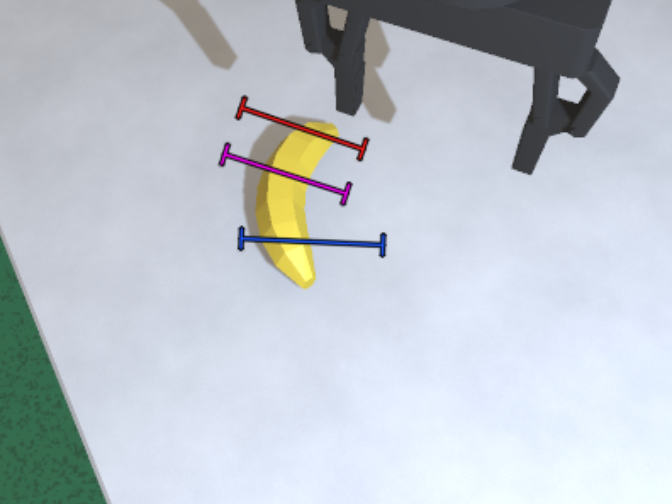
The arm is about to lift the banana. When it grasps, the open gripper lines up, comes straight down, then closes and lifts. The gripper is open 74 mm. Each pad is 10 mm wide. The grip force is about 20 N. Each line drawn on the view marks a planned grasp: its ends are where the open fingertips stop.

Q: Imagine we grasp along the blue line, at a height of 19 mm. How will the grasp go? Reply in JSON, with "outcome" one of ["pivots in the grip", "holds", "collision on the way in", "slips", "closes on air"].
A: {"outcome": "slips"}
